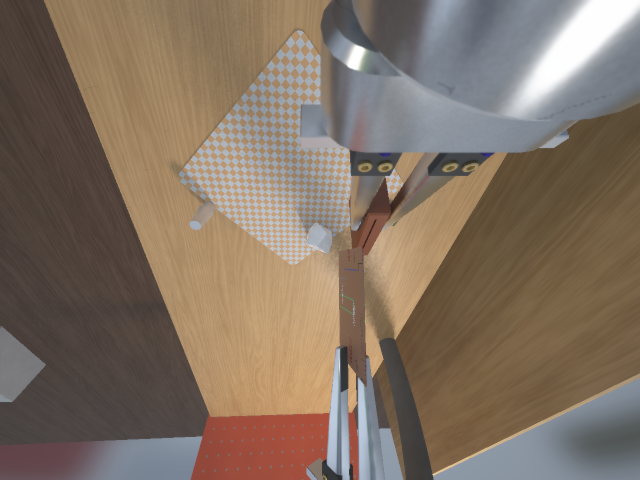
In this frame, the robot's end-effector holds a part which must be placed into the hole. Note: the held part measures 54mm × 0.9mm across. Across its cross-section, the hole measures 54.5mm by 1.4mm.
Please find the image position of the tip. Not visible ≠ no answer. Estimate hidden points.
[348, 249]

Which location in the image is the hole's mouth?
[367, 237]

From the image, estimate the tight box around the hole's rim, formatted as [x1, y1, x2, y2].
[361, 220, 376, 249]

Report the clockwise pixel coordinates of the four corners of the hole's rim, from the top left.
[374, 220], [376, 220], [362, 249], [361, 249]

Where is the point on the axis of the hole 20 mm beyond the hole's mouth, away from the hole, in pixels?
[370, 261]

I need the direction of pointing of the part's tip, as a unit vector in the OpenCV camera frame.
[-0.01, -0.99, 0.11]

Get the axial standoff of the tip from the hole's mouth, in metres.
0.0101 m

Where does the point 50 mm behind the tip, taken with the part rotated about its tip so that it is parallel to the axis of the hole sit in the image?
[352, 317]

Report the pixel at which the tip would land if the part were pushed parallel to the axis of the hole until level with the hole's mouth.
[348, 237]

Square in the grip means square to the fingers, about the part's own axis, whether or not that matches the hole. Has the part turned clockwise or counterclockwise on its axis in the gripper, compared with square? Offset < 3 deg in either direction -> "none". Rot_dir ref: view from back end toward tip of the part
Counterclockwise

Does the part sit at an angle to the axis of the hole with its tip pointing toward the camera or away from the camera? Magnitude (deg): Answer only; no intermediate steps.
Toward, 18 deg

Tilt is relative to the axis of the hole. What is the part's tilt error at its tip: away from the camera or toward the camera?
The tip is off by 18° toward the camera.

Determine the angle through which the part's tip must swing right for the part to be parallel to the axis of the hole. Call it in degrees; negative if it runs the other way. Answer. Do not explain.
-3

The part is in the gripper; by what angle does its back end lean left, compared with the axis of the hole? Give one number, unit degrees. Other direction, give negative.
+3

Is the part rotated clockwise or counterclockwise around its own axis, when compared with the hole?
Clockwise
